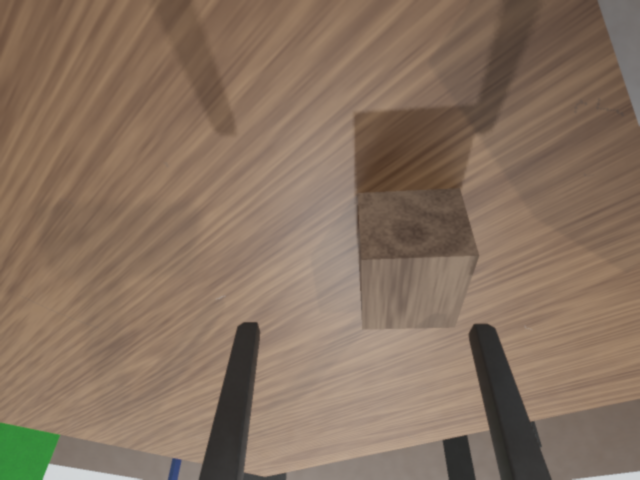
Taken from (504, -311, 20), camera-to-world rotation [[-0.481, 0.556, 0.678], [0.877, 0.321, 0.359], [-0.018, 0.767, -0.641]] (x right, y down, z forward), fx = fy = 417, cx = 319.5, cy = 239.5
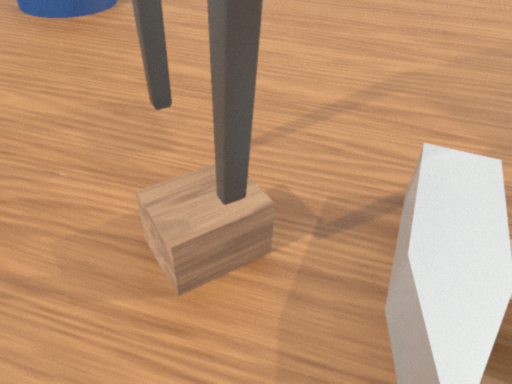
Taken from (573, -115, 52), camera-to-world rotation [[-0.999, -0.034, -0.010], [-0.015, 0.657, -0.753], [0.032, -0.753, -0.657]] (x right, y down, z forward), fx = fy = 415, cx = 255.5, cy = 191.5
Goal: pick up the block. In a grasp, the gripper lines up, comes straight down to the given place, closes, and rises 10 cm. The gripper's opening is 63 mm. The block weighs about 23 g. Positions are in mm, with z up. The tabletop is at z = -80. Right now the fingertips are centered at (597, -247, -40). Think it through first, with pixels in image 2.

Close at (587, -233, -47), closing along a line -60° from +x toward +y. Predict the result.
Open fingertips: (184, 140) and (257, 239)
Their height above the table: 33 mm
Way in: clear.
Between the pads: nothing. They close 6 mm short of it.
Answer: The fingers miss it, and close on air.
